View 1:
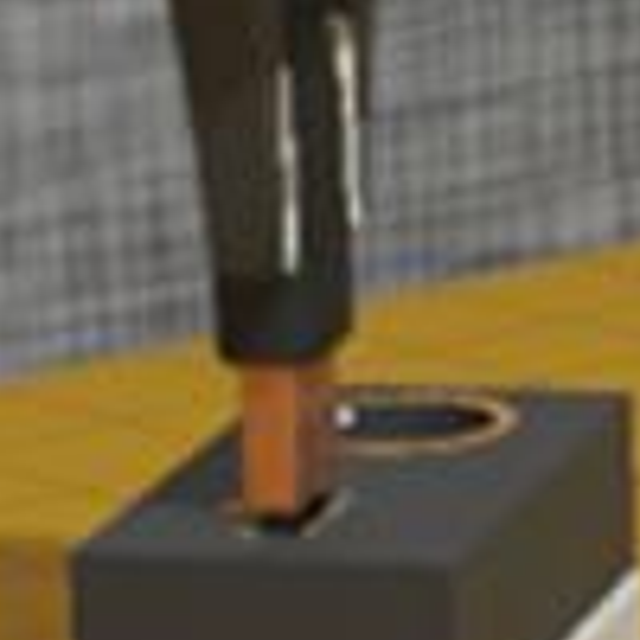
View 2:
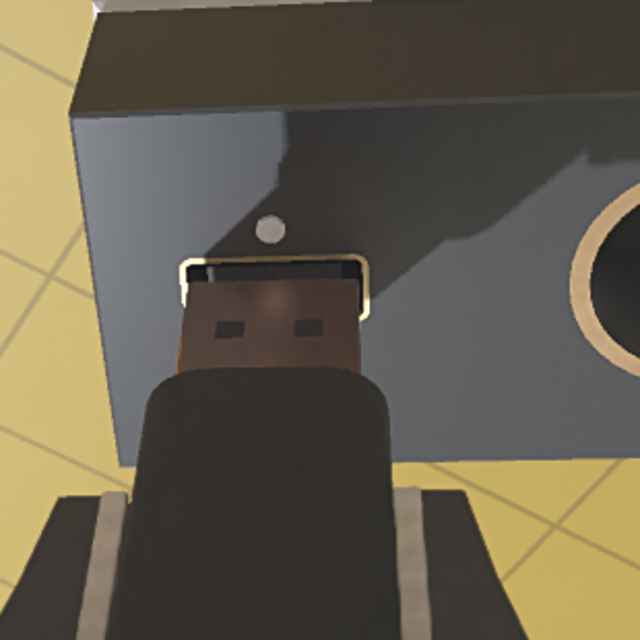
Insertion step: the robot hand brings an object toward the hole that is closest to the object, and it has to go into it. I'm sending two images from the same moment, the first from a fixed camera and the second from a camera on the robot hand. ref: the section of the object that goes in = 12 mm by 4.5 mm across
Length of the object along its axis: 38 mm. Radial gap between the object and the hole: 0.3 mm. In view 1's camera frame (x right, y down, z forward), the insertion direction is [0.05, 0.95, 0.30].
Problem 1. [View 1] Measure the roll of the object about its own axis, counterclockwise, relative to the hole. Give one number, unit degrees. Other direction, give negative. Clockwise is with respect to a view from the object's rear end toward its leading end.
0

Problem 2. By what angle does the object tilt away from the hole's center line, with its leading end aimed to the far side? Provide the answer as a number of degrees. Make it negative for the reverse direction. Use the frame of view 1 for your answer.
0

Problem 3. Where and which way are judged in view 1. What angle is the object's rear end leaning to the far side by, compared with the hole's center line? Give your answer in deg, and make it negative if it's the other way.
0

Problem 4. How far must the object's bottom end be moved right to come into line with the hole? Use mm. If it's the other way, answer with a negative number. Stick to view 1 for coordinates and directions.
0.1

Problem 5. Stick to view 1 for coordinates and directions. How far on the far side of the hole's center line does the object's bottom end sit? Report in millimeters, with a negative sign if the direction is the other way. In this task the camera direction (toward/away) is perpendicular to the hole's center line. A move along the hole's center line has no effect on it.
0.0

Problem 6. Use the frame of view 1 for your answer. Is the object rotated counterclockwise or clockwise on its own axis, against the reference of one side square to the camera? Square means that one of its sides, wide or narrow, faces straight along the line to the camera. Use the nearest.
Clockwise
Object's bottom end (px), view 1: (293, 492)
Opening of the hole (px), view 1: (295, 513)
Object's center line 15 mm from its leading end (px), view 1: (284, 311)
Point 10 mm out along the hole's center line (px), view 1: (289, 393)
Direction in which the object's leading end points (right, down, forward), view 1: [0.05, 0.95, 0.31]
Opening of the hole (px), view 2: (274, 290)
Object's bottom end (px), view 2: (274, 304)
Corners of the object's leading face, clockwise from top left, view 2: (187, 280), (358, 276), (360, 327), (192, 331)
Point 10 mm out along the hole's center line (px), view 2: (270, 380)
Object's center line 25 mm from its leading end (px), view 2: (259, 573)
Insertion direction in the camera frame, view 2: [0.05, -0.49, 0.87]
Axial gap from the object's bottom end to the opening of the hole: 1.8 mm
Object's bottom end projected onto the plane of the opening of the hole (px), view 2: (274, 289)
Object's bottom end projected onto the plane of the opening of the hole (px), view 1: (294, 513)
